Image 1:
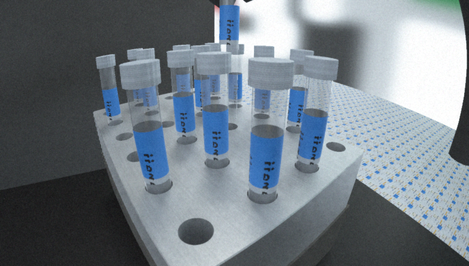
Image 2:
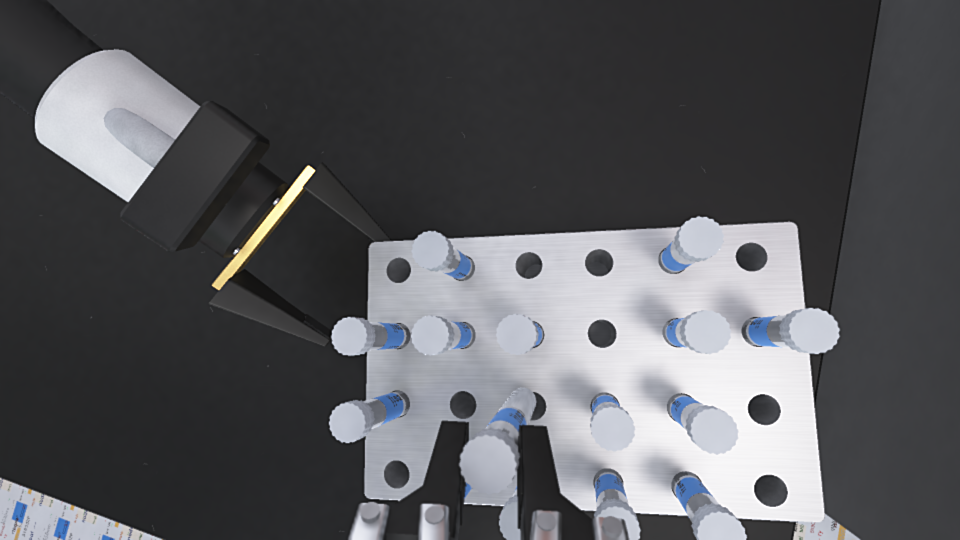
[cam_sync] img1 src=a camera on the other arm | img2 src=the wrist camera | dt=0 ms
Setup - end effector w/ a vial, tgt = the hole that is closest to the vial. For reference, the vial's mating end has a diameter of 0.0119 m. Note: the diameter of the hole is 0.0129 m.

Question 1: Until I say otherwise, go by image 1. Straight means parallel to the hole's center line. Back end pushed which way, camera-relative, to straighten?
Toward the camera.
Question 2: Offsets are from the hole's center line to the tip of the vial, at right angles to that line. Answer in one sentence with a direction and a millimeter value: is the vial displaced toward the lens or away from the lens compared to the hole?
It is displaced 4.6 mm toward the lens.
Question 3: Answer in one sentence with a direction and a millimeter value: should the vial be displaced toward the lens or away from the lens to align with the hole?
It should be displaced 4.6 mm away from the lens.
